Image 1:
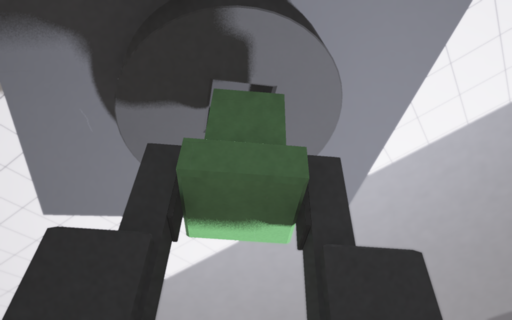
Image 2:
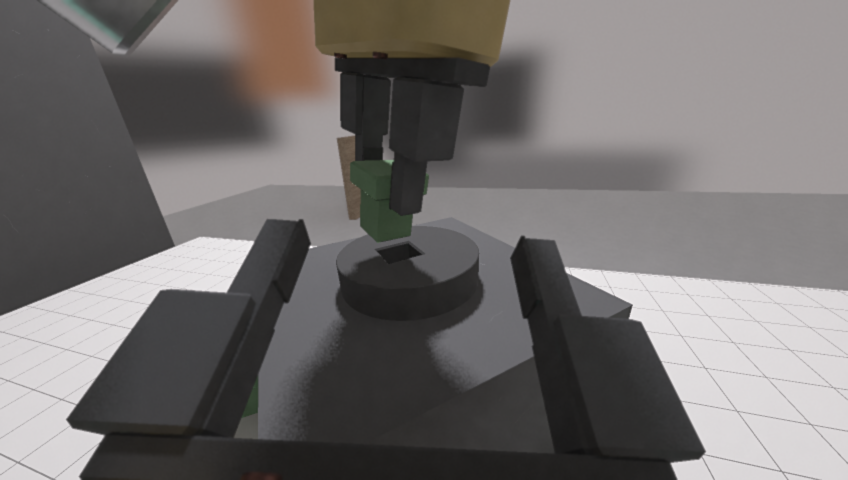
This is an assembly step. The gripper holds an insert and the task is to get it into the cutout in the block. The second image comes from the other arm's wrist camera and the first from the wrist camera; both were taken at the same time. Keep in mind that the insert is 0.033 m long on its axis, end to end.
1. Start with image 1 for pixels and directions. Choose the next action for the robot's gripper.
Swing the insert's tail end 10° right and 3° toward the camera, pivoting on its tip. Roll it 8° clockwise, as seen from its tail end. Move the insert 2.3 mm left and 6.3 mm away from the camera. Then guide it straight in.
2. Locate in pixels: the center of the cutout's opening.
(238, 110)
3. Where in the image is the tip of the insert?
(247, 116)
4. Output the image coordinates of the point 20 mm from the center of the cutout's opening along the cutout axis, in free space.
(245, 150)
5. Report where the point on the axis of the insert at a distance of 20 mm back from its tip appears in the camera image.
(243, 169)
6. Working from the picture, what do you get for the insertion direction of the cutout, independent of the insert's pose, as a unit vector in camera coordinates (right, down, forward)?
[-0.13, -0.69, 0.71]
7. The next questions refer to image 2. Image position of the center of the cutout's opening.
(399, 251)
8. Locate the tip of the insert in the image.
(384, 232)
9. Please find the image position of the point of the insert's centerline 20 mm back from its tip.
(387, 194)
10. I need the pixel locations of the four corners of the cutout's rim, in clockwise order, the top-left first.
(376, 249), (408, 241), (423, 253), (388, 263)
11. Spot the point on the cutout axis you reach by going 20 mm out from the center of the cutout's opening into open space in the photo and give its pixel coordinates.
(396, 215)
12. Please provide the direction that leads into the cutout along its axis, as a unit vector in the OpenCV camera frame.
[0.05, 0.92, 0.38]
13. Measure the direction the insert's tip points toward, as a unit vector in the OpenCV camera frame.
[-0.12, 0.88, 0.45]
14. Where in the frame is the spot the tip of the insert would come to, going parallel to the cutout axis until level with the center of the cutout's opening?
(387, 254)
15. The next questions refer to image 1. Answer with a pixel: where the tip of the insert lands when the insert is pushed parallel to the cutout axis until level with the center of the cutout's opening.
(242, 92)
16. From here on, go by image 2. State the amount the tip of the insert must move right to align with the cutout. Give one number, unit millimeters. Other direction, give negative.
+6.4
